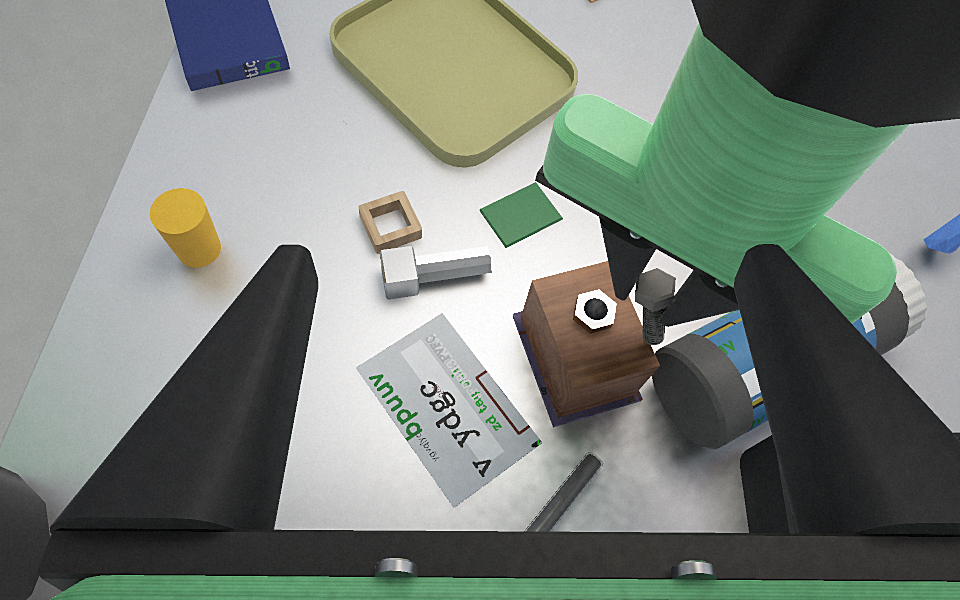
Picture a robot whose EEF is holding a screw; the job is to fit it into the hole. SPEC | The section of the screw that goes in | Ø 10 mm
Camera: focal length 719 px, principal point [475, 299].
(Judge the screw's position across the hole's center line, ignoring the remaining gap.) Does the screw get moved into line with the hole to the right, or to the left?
left

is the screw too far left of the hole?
no

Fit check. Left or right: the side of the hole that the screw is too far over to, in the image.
Right

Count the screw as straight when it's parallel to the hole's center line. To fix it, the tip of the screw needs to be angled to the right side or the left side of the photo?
It needs to be angled to the left side.

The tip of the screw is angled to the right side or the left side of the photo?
It is angled to the right side.

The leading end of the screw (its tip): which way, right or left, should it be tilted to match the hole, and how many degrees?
Left, 14°

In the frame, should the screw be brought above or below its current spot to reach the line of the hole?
Above

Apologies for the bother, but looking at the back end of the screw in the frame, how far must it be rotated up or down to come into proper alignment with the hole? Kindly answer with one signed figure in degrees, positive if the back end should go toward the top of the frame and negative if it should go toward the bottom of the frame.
-10°
